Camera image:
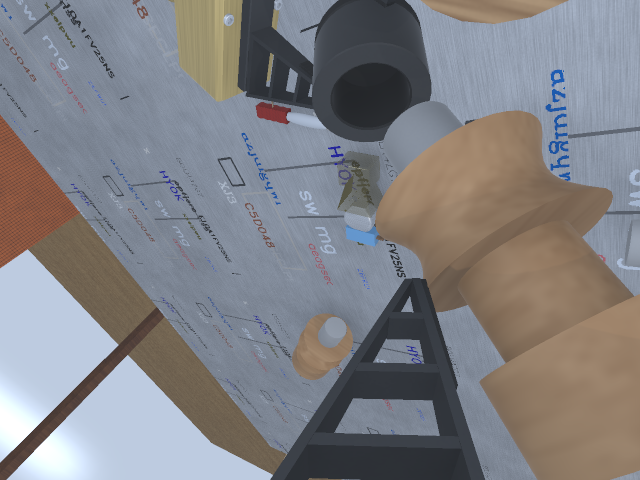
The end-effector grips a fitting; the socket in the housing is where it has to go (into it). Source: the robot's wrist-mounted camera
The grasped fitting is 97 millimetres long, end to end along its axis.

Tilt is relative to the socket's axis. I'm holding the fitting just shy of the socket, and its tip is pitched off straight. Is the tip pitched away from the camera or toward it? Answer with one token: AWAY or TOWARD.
TOWARD
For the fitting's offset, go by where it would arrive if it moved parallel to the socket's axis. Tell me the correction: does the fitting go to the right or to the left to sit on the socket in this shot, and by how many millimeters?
To the left, 13.3 millimeters
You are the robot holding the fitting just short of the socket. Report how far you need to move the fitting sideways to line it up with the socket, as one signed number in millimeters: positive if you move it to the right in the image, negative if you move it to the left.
-13.3 mm
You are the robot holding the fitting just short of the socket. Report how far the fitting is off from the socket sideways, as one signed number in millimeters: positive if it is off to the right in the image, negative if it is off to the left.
+13.3 mm
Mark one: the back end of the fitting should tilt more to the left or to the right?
left
